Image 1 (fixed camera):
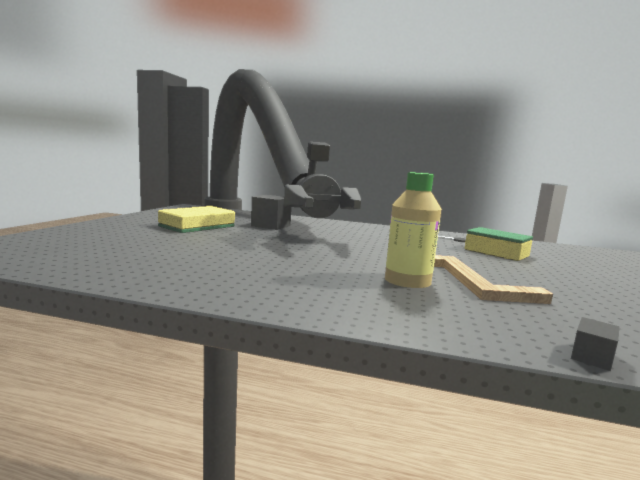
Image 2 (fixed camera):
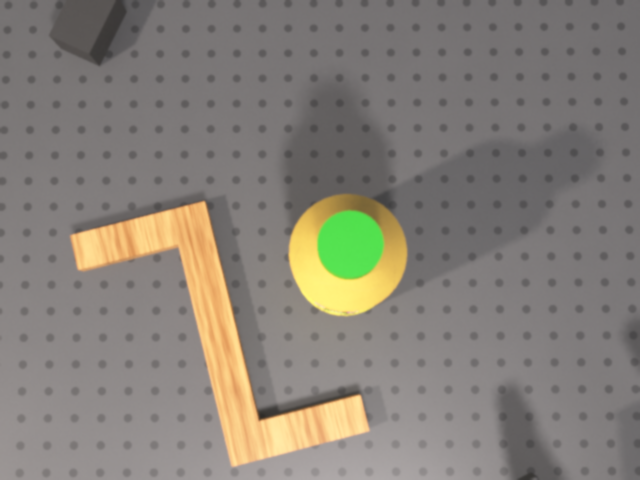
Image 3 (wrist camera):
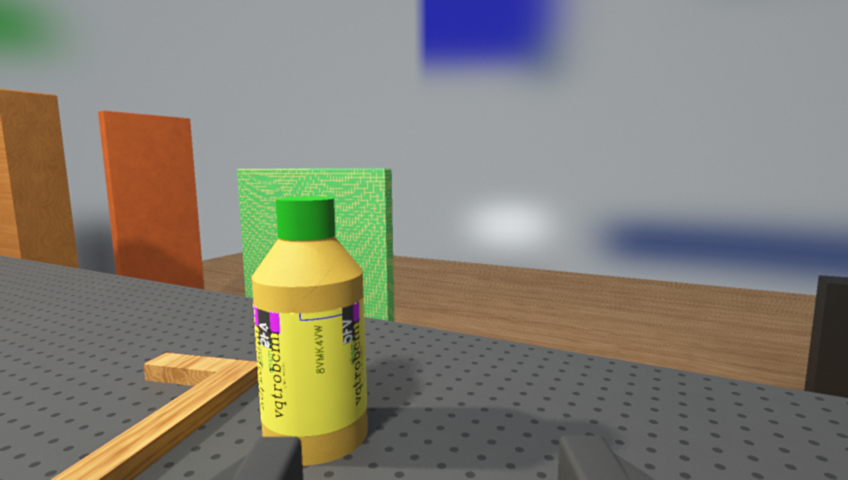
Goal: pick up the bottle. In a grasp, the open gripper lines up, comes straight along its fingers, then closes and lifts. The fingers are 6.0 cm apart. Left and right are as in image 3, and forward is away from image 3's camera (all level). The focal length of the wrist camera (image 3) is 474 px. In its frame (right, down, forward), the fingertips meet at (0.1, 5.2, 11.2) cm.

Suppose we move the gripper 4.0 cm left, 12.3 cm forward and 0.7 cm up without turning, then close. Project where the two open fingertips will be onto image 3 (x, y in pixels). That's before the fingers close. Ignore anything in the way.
(283, 294) and (405, 293)

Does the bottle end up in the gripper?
No

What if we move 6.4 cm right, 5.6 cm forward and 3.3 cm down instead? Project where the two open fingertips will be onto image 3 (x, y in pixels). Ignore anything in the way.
(522, 446) and (687, 445)

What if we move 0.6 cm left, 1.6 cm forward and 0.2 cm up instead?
(297, 418) and (519, 417)
